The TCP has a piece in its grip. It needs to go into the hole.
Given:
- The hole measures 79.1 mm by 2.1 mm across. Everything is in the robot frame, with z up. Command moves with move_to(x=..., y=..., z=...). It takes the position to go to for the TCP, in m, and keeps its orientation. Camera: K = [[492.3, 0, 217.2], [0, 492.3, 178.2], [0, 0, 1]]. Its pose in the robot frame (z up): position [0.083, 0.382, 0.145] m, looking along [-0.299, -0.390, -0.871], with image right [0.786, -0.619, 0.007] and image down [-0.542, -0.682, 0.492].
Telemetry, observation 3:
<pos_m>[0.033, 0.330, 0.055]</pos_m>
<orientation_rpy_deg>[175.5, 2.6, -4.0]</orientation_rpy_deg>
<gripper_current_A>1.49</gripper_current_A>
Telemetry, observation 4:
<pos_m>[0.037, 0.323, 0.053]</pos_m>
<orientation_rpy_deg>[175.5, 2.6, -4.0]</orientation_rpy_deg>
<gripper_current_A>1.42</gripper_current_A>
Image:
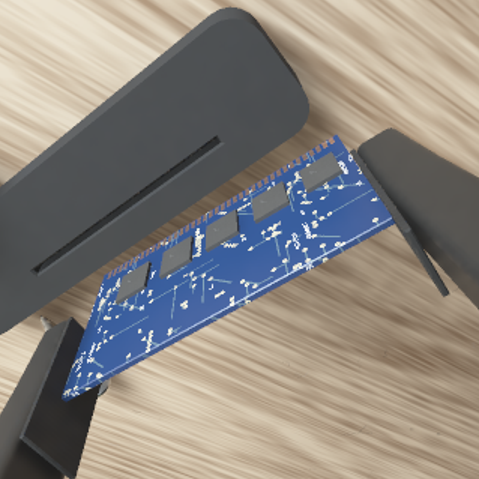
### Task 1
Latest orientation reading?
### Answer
[175.5, 2.6, -4.0]

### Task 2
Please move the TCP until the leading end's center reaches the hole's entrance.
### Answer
move_to(x=0.008, y=0.334, z=0.040)
